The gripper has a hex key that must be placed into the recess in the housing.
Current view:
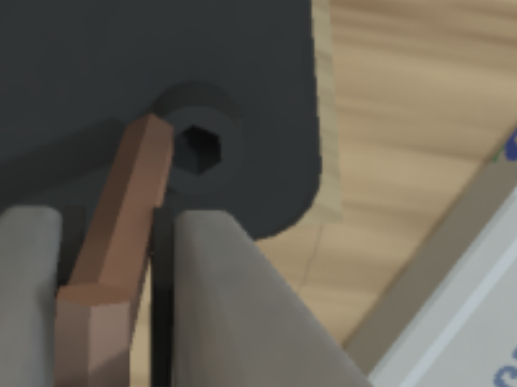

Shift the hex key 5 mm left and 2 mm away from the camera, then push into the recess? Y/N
No. That move goes the wrong way. Tilt the hex key's tail end 3° right and 14° away from the camera, pivoting on its leading end. Turn it 7° counterclockwise, as seen from its tail end. Shift the hex key 5 mm right and 2 mm away from the camera. Then push it straight in.
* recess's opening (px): (195, 150)
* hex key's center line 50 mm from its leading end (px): (113, 266)
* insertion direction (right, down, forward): [-0.01, -0.35, 0.94]
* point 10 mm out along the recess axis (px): (198, 192)
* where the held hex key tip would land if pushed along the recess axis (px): (150, 132)
